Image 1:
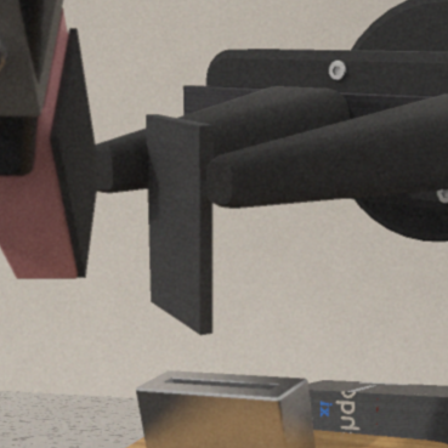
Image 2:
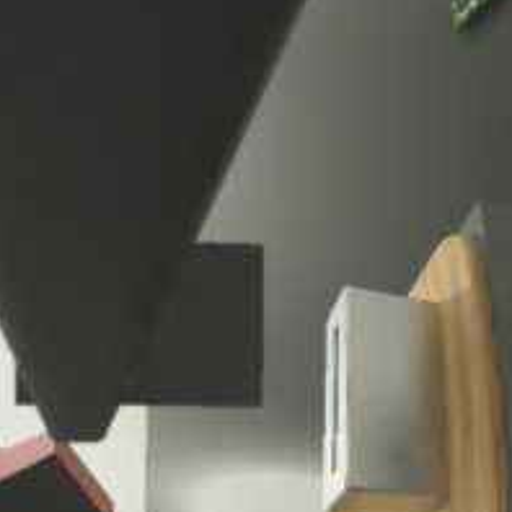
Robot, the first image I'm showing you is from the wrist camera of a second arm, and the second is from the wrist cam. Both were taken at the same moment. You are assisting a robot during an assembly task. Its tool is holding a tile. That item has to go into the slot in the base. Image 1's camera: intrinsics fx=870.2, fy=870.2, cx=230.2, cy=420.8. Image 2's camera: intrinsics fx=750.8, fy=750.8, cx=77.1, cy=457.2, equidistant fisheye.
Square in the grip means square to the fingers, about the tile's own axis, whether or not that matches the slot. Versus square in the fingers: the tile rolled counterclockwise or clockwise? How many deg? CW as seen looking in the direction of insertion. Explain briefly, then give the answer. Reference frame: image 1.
Across its leading end, its midline runs from (173, 318) to (186, 316)
Square in the fingers, that would run from (176, 319) to (183, 315)
So it's rolled about 31° clockwise
Final answer: clockwise, 31°
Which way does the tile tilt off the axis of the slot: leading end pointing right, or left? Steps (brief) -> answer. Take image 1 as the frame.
Leading end at (180, 317)
30 mm back along its center line: (177, 156)
If it were straight, that would be at (154, 157)
The difference has a component of 23.6 px right
At about 5.54 px/mm, that's 23.6 / 5.54 = 4.3 mm
Its tail end leans asin(4.3 / 30) = 8° that way, so its leading end points left
Final answer: left
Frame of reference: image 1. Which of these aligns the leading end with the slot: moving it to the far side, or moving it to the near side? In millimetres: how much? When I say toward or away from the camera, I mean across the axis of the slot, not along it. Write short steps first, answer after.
Image 1: leading end at (180, 317), slot at (218, 383)
Image 2: leading end at (261, 325), slot at (335, 396)
Let g be the gap along the axis, d the offset away from image 1's camera, and s the offset to the right in image 1
s ≈ -5.4 mm
In image 1 it looks 13.6 mm out along the axis: 0.96 g + 0.3 d + 0.01 s = 13.6
In image 2 it looks -8.7 mm across the axis (down is positive): -0.91 d + 0.41 s = -8.7
Solving: g = 12.0 mm, d = 7.1 mm
Final answer: near side, 7.1 mm
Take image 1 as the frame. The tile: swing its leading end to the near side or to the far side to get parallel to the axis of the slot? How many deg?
near side, 4°
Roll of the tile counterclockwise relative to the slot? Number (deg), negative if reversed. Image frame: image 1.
-31
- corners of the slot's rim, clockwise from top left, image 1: (163, 382), (172, 377), (277, 384), (269, 389)
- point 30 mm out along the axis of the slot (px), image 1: (195, 224)
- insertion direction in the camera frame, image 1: [0.14, 0.93, 0.34]
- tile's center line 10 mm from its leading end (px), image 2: (195, 324)
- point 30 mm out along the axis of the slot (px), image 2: (134, 366)
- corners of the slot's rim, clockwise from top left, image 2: (338, 321), (336, 469), (330, 476), (333, 331)
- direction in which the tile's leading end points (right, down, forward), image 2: [1.00, 0.00, 0.00]
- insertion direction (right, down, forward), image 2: [0.99, 0.14, -0.08]
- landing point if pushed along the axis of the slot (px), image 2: (340, 338)
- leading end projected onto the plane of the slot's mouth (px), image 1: (189, 376)
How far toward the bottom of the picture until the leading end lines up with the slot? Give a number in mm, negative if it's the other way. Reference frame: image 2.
8.6
